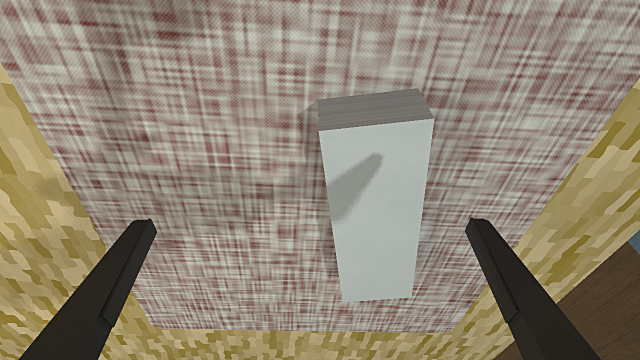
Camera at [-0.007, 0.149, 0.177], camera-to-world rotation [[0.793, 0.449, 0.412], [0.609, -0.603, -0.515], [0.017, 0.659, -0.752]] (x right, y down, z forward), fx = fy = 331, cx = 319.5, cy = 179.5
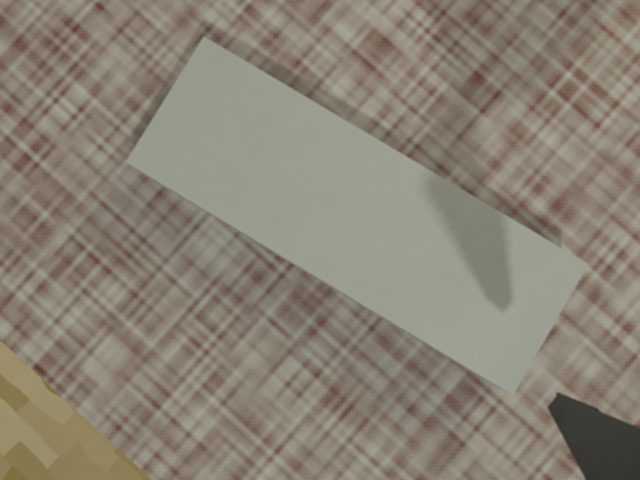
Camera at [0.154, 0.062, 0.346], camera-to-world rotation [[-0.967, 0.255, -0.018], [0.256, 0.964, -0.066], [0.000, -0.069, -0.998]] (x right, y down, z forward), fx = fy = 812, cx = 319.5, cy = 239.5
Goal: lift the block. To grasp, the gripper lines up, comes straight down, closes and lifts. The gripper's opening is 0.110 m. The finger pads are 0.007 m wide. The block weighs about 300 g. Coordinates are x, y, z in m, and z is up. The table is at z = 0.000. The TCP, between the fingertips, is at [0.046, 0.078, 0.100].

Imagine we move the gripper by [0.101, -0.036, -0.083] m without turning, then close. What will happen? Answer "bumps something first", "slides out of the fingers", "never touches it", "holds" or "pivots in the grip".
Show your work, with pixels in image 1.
Open fingertips: [318, 218] and [469, 218]
Their height above the table: 0.016 m
Way in: clear.
The fingers overlap it by 0.017 m from their tips.
Width at the pads: 0.058 m
Once gripped, the pads press on it about 5° from head-on.
Weight: about 300 g
Center of mass: [373, 216], 0.003 m horizontally from the middle of where it's gripped
The pads can hold that.
Answer: holds

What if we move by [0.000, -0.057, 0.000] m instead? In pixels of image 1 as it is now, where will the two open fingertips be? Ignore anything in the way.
[108, 294] and [360, 292]

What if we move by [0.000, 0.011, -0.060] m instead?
[209, 114] and [442, 115]
